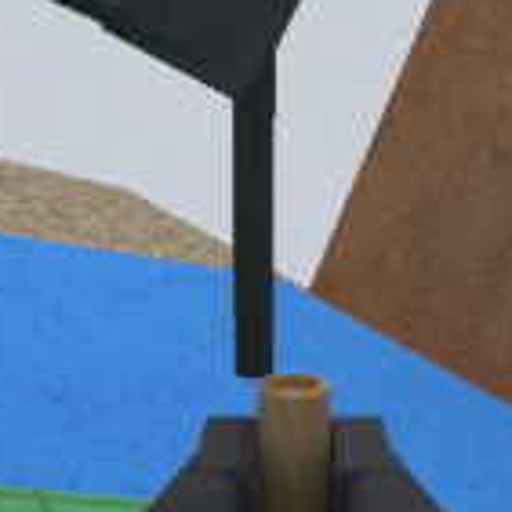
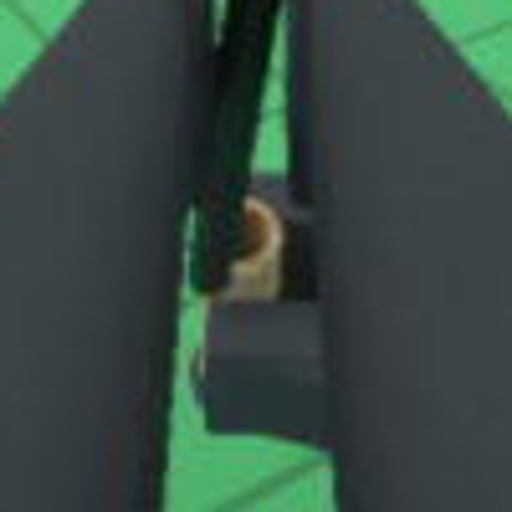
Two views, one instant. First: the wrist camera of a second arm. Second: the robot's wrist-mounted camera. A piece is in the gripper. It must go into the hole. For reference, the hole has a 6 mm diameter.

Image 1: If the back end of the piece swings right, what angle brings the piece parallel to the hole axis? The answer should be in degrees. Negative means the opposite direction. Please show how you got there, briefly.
Tip at [253, 371]
20 mm back along its center line: [253, 202]
If it were straight, that would be at [252, 200]
The difference has a component of 1.8 px right
At about 8.94 px/mm, that's 1.8 / 8.94 = 0.2 mm
Its back end leans asin(0.2 / 20) = 1° that way, so its tip points left
Final answer: -1
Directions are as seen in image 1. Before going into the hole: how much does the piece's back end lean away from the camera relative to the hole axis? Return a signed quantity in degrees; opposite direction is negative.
-5
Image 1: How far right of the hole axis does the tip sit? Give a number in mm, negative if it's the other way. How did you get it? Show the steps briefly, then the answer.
Tip at [253, 371], hole at [294, 382]
Gap along the axis ≈ 0.3 mm
Pushed straight in, it lands at [253, 374]
Its miss has a component of 40.6 px left
Scale that way ≈ 8.7 px/mm
Offset = 40.6 / 8.7 = 4.7 mm
Final answer: -4.7
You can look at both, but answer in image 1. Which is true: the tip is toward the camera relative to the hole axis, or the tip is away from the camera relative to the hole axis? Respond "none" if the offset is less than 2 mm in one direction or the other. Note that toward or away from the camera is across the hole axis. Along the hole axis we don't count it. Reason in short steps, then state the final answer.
Image 1: tip at [253, 371], hole at [294, 382]
Image 2: tip at [209, 275], hole at [241, 233]
Let g be the gap along the axis, d the offset away from image 1's camera, and s the offset to the right in image 1
s ≈ -4.7 mm
In image 1 it looks 1.3 mm out along the axis: 0.95 g + 0.31 d + 0.01 s = 1.3
In image 2 it looks -3.2 mm across the axis (right is positive): -1.0 d - 0.03 s = -3.2
Solving: g = 0.3 mm, d = 3.3 mm
Final answer: Away
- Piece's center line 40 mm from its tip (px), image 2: [248, 32]
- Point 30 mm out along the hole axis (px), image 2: [247, 62]
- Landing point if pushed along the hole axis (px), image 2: [209, 276]
